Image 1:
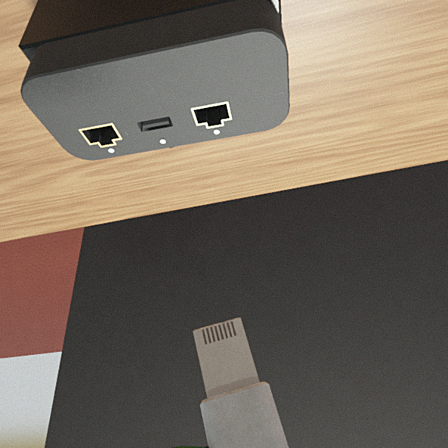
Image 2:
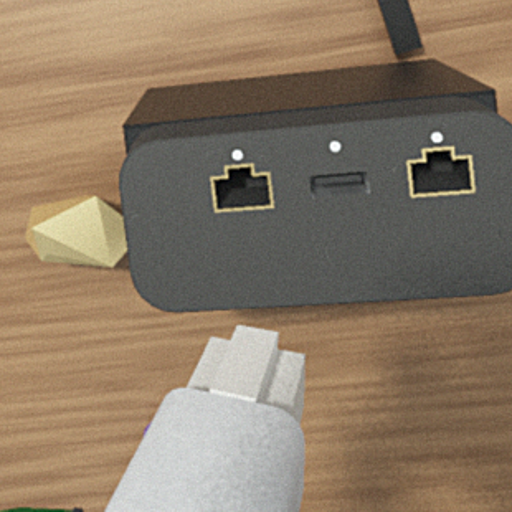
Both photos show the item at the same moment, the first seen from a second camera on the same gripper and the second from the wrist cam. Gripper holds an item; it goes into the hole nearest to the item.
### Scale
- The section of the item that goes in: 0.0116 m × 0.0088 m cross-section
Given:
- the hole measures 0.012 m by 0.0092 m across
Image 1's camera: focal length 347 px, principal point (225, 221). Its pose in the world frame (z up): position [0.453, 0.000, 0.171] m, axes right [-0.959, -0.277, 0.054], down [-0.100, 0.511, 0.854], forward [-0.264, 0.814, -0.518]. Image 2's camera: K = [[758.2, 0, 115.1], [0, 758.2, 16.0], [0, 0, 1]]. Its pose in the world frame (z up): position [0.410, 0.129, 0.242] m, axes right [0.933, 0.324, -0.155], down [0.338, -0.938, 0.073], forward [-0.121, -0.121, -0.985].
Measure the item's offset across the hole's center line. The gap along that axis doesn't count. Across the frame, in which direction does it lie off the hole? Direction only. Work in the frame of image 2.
right
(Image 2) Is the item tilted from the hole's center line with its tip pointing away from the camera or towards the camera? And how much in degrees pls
Towards, 1°
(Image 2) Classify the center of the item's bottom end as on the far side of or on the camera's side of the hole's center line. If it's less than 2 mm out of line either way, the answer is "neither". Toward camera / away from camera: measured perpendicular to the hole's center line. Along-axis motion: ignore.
neither
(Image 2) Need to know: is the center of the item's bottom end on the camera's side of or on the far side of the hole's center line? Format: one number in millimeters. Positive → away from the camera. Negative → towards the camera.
-0.3
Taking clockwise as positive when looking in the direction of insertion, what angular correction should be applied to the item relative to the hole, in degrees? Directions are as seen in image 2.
-8°
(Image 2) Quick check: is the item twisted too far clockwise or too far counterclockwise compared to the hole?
clockwise
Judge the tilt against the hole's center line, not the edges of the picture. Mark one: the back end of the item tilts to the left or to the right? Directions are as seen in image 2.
left
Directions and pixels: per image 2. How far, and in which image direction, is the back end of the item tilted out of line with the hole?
12° to the left
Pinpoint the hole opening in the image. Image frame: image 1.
(211, 114)
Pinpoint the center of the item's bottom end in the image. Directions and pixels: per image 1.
(217, 327)
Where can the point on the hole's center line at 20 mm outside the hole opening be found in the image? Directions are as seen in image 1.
(213, 156)
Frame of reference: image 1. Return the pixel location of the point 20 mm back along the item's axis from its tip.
(240, 418)
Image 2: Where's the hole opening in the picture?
(242, 192)
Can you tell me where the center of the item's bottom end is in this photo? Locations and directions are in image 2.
(257, 369)
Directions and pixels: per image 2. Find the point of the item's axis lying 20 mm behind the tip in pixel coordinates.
(220, 475)
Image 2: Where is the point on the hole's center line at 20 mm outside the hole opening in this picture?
(243, 223)
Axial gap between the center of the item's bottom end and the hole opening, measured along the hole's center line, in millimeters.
74.3 mm
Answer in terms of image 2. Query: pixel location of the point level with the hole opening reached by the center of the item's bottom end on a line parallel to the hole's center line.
(247, 190)
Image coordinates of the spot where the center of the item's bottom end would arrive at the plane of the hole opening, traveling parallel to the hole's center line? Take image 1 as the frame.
(208, 115)
